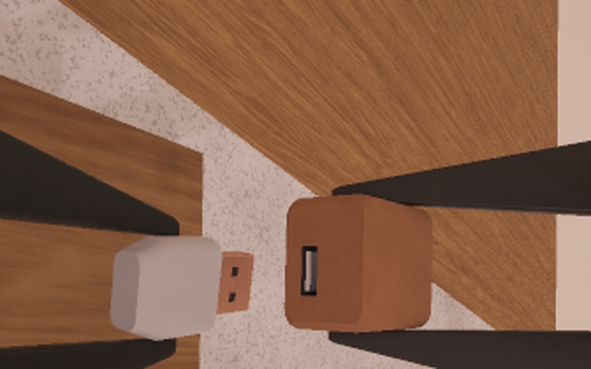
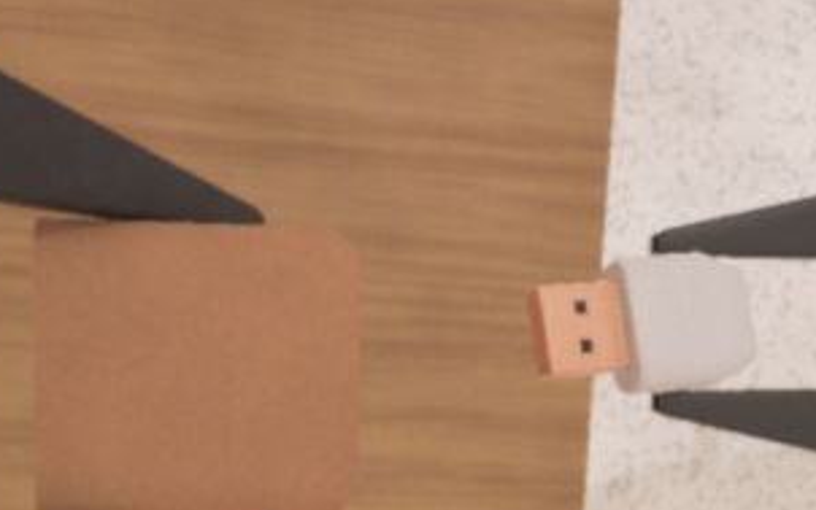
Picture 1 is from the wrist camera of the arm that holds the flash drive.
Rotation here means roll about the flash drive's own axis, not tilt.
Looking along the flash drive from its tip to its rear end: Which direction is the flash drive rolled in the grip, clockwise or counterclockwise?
Counterclockwise

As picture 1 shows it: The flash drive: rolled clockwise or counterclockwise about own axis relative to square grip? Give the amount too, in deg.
Clockwise, 11 deg

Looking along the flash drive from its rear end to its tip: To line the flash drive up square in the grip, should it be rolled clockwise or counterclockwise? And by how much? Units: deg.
Counterclockwise, 11 deg
